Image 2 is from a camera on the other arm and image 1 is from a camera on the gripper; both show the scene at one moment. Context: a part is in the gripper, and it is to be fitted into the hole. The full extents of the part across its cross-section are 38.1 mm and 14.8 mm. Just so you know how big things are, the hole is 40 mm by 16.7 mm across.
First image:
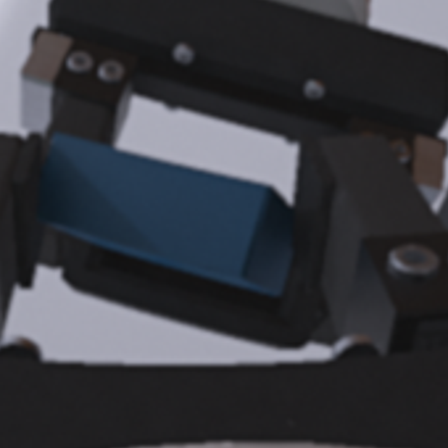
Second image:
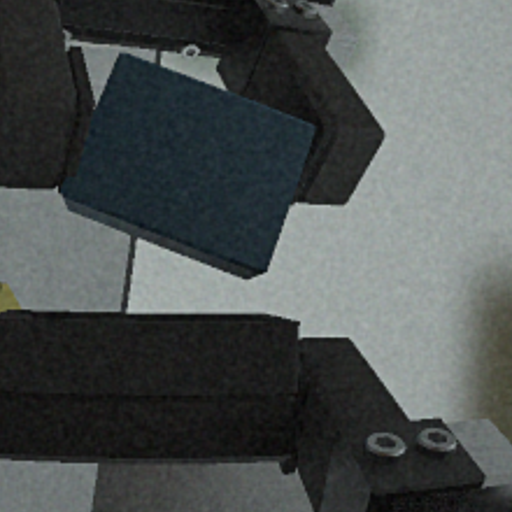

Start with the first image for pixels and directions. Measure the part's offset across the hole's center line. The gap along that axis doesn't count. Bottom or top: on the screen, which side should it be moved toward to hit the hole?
bottom
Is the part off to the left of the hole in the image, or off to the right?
It's off to the left.
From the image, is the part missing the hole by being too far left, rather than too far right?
Yes
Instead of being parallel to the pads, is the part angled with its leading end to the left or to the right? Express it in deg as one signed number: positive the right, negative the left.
21.1
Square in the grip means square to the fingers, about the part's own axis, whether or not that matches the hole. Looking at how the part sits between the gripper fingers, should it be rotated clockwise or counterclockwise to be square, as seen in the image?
Counterclockwise
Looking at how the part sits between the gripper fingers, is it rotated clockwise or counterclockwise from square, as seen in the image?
Clockwise
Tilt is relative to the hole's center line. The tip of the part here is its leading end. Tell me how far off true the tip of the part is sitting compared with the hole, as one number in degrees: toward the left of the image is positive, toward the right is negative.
-21.0°
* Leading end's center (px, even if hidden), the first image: (195, 232)
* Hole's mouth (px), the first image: (202, 253)
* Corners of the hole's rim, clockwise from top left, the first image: (120, 187), (306, 239), (286, 316), (95, 263)
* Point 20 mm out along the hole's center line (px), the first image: (212, 240)
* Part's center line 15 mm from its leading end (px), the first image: (169, 218)
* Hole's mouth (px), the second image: (141, 316)
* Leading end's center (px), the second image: (159, 241)
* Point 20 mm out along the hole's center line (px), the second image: (143, 207)
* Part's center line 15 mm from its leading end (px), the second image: (188, 165)
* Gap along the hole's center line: 13.8 mm
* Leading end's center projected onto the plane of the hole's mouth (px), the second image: (158, 317)
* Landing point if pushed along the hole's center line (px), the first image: (190, 242)
